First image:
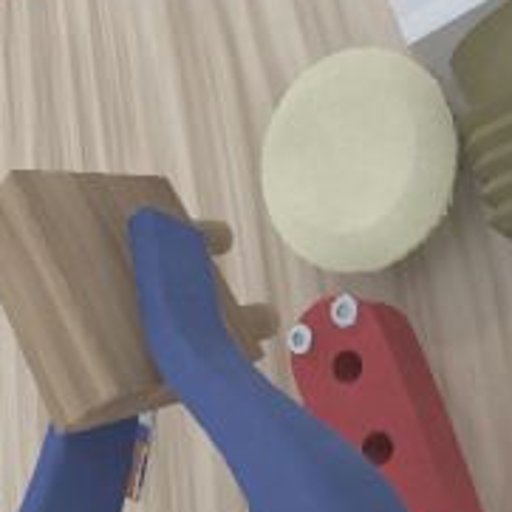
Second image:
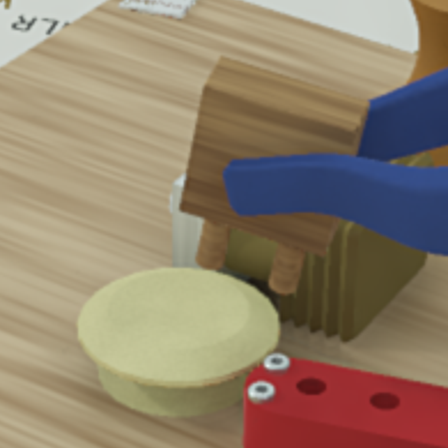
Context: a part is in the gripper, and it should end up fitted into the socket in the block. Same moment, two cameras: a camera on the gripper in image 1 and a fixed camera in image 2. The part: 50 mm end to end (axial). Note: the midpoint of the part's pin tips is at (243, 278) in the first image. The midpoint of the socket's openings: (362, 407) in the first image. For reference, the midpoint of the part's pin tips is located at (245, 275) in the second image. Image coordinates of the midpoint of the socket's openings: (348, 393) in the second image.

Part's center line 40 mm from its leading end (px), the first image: (85, 295)
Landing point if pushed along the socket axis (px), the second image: (243, 371)
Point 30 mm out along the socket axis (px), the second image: (354, 284)
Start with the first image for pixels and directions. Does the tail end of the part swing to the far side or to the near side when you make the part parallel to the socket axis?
Far side
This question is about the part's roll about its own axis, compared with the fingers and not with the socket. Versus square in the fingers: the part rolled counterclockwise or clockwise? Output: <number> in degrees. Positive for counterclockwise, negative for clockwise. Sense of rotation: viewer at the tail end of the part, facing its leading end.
1
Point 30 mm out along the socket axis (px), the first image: (279, 411)
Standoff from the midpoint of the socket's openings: 26.8 mm
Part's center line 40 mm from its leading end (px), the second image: (279, 130)
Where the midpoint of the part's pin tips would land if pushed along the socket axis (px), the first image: (319, 292)
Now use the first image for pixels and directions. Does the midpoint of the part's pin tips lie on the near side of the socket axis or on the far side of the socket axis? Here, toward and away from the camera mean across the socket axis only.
Far side
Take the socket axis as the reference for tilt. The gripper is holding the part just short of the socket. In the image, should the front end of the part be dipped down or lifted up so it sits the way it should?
down
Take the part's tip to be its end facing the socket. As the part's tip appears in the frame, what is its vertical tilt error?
Tip tilted up
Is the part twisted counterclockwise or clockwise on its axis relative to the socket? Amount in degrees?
Counterclockwise, 2 deg
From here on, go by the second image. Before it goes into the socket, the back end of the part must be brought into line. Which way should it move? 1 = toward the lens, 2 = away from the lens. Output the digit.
2
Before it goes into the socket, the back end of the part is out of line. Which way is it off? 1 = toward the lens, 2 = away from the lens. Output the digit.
1
